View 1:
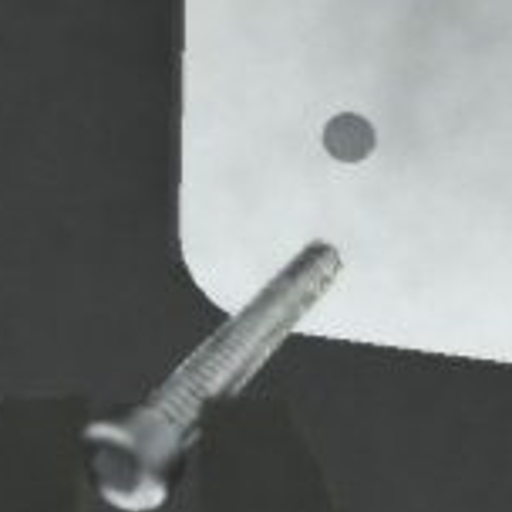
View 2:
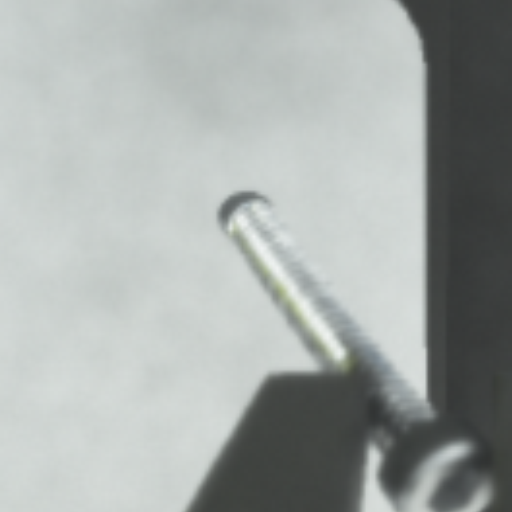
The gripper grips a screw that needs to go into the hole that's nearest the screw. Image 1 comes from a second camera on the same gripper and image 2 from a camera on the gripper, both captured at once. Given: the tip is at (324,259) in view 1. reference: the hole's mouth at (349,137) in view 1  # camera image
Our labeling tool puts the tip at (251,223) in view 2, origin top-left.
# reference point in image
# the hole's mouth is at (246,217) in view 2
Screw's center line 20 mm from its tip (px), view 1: (231,355)
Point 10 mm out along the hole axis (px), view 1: (341,173)
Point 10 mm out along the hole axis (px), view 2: (250,268)
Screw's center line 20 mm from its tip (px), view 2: (341,345)
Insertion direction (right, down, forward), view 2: [-0.23, -0.49, 0.84]
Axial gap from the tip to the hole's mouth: 14.5 mm
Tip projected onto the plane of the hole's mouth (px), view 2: (246,150)
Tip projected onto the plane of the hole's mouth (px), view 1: (336,199)

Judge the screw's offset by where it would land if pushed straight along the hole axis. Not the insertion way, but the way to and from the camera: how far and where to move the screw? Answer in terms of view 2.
7.9 mm farther from the camera

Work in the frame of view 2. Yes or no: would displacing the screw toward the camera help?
No

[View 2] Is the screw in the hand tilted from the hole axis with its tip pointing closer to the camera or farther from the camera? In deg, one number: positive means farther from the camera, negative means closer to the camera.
0

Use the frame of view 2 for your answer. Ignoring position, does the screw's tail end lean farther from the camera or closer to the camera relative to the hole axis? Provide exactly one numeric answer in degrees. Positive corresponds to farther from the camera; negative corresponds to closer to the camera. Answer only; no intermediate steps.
0

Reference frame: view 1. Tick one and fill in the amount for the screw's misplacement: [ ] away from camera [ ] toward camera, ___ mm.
Away from camera, 7.9 mm

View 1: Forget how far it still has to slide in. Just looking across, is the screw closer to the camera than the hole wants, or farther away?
farther away

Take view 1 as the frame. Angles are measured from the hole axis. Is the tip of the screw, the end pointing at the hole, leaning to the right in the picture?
Yes

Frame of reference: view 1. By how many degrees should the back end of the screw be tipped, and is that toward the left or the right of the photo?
18°, toward the right.
